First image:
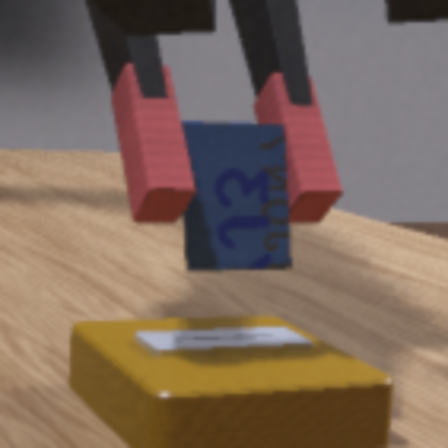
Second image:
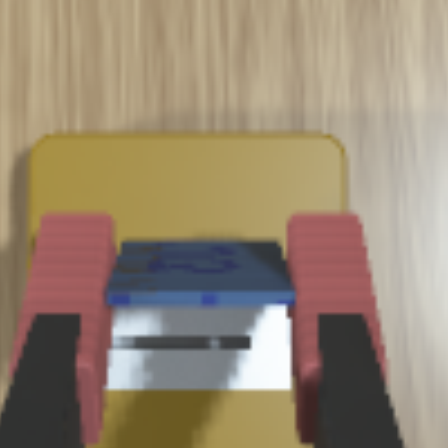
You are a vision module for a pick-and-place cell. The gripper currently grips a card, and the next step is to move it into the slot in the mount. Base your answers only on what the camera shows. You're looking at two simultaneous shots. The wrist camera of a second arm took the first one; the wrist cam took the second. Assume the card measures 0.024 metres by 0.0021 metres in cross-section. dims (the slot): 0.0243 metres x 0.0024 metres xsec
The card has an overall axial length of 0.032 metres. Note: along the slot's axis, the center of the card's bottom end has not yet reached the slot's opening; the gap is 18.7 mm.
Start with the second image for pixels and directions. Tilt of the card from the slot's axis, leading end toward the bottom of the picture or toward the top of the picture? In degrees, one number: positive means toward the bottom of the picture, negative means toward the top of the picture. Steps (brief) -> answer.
Leading end at [200, 247]
30 mm back along its center line: [200, 295]
If it were straight, that would be at [198, 236]
The difference has a component of 58.5 px toward the bottom of the picture
At about 7.82 px/mm, that's 58.5 / 7.82 = 7.5 mm
Its tail end leans asin(7.5 / 30) = 14° that way, so its leading end points toward the top of the picture
Answer: -14
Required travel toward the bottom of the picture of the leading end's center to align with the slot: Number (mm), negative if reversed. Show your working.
Leading end at [200, 247], slot at [179, 342]
Gap along the axis ≈ 18.7 mm
Pushed straight in, it lands at [202, 251]
Its miss has a component of 90.9 px toward the top of the picture
Scale that way ≈ 5.9 px/mm
Offset = 90.9 / 5.9 = 15.4 mm
Answer: 15.4
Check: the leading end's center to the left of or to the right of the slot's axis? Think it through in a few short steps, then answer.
Leading end at [200, 247], slot at [179, 342]
Gap along the axis ≈ 18.7 mm
Pushed straight in, it lands at [202, 251]
Its miss has a component of 23.2 px right
Scale that way ≈ 5.92 px/mm
Offset = 23.2 / 5.92 = 3.9 mm
Answer: right
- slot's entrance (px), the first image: [224, 337]
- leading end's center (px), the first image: [239, 270]
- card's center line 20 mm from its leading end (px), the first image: [235, 178]
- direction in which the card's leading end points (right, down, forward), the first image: [0.05, 1.00, -0.07]
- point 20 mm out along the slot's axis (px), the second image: [174, 347]
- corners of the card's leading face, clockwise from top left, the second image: [122, 240], [279, 240], [279, 253], [122, 253]
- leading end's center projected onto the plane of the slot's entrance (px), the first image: [234, 354]
